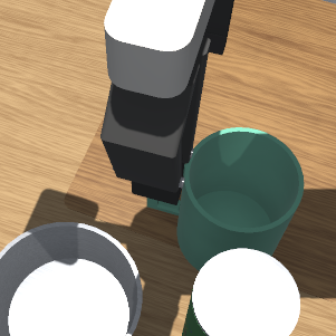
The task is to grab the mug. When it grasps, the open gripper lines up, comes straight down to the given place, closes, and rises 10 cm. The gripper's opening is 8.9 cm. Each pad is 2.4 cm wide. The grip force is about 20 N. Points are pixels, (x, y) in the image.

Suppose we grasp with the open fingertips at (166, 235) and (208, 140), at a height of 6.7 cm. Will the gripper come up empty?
No.
